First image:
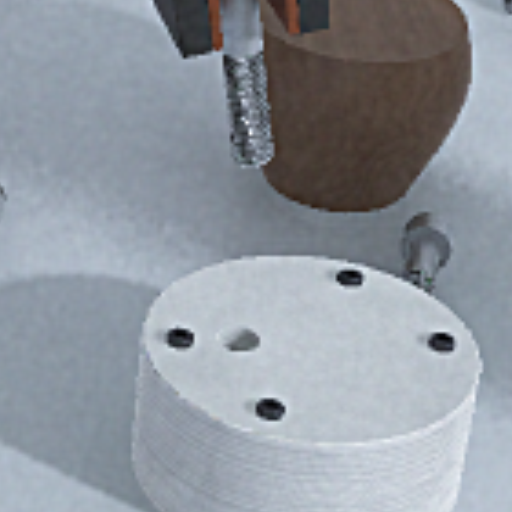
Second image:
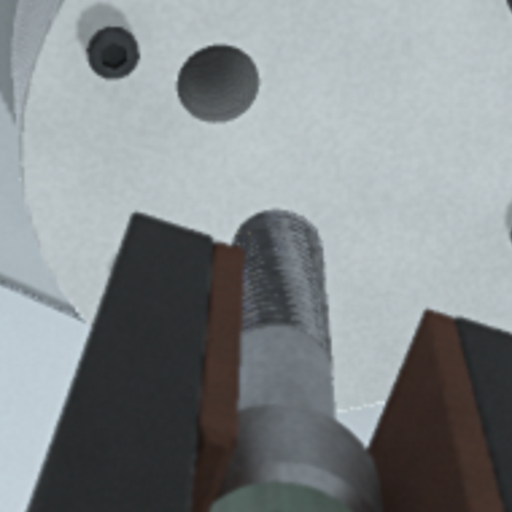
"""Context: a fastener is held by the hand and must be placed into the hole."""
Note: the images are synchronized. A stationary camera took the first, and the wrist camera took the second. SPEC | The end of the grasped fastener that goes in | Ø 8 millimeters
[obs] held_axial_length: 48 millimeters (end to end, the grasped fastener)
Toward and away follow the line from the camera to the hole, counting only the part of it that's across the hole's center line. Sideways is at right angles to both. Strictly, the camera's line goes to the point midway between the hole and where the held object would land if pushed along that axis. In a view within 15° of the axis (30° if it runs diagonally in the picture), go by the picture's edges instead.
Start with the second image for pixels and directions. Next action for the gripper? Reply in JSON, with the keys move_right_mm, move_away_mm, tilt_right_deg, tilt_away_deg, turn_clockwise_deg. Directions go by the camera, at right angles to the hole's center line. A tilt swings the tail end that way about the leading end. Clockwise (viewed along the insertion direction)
{"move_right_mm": 0.9, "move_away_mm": 0.8, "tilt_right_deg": 8, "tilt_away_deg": 7, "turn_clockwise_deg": 0}
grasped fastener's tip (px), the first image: (253,156)
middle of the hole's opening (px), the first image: (238,339)
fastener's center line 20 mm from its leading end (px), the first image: (243,65)
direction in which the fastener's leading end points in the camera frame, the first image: [0.09, 0.80, 0.60]
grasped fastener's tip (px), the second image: (276,250)
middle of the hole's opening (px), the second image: (218,84)
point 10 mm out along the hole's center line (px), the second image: (232,117)
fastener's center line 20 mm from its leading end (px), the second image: (277,352)
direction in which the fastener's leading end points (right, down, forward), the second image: [0.07, -0.32, 0.94]
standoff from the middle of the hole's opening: 42.4 mm
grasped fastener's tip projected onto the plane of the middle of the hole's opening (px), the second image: (207,81)
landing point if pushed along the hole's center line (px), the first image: (232,339)

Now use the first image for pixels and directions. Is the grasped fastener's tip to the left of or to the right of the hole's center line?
left

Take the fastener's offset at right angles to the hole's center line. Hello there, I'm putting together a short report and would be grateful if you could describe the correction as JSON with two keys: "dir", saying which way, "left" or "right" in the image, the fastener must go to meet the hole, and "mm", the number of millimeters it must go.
{"dir": "right", "mm": 1.1}
